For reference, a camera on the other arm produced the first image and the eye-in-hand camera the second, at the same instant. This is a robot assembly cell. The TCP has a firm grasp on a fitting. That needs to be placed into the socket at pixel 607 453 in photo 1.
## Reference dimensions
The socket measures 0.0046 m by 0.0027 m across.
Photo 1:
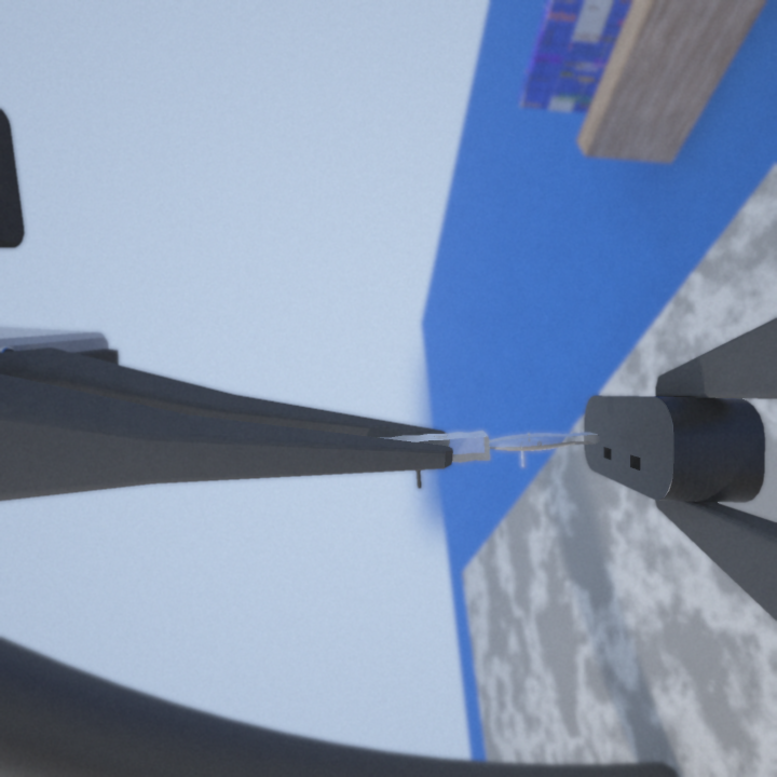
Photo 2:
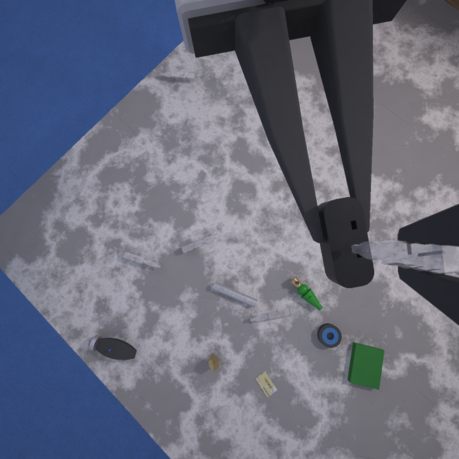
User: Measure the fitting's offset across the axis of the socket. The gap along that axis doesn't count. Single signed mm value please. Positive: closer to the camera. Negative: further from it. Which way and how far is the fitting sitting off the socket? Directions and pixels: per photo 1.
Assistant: 4
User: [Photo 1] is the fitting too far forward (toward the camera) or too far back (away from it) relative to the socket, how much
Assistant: too far forward, 4 mm
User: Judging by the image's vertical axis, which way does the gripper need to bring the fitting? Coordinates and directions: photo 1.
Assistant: Down
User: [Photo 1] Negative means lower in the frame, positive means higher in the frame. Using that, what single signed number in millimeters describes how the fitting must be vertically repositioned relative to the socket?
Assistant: -4 mm
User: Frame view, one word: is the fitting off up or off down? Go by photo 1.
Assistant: up
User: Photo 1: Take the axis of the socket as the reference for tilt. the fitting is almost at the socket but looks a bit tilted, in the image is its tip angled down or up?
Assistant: its tip is angled up.
